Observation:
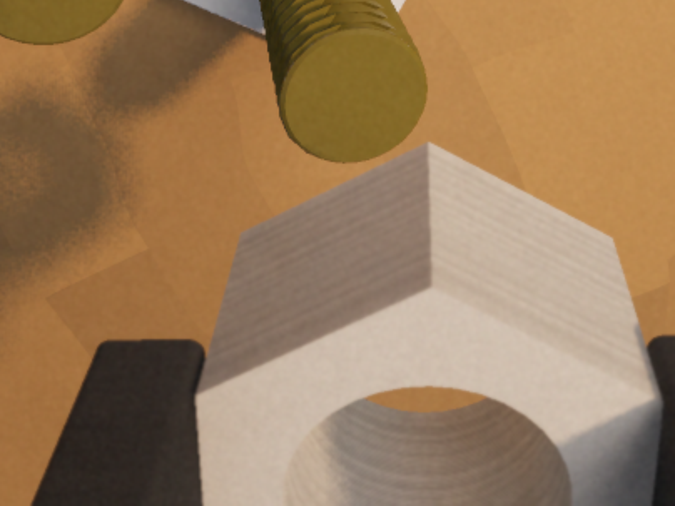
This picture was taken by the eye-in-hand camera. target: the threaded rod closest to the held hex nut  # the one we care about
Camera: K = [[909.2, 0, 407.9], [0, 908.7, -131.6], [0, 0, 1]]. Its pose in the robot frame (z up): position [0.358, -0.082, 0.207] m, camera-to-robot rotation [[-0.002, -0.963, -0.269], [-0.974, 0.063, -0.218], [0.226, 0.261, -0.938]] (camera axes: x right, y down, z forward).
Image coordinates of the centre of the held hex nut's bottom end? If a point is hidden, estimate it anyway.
[424, 320]
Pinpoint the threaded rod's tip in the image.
[356, 99]
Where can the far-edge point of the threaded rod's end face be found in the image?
[375, 156]
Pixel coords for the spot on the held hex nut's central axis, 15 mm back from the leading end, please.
[426, 445]
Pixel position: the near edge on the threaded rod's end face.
[335, 39]
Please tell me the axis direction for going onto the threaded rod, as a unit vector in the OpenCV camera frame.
[-0.23, -0.26, 0.94]
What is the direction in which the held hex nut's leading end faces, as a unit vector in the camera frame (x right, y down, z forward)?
[0.01, -0.28, 0.96]
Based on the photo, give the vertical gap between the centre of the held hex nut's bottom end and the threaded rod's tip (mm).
45
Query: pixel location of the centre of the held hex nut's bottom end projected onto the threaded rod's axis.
[428, 310]
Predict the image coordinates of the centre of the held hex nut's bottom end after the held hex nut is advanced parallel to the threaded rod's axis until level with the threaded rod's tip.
[353, 107]
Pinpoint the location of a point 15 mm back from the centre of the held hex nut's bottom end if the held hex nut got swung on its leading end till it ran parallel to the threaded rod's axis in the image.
[464, 439]
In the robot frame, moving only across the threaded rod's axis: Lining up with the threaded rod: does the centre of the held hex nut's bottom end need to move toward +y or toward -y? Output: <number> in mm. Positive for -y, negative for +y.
0
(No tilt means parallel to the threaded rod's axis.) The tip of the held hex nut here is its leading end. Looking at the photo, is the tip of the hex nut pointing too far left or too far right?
It's pointing too far right.
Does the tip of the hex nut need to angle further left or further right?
Further left
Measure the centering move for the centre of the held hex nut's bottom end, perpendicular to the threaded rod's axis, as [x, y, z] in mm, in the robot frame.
[1.3, -0.5, 0.0]
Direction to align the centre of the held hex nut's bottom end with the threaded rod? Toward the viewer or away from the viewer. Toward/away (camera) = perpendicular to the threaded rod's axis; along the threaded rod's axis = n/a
Toward
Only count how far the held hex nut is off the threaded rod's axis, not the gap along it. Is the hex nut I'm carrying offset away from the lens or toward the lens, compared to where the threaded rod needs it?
It's offset away from the lens.
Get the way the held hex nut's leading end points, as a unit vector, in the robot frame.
[0.02, -0.23, -0.97]
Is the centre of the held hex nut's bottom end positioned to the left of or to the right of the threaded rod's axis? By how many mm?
1 mm left
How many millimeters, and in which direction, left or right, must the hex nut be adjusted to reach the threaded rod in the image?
1 mm, right
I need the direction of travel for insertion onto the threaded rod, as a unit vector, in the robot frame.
[0.00, 0.00, -1.00]
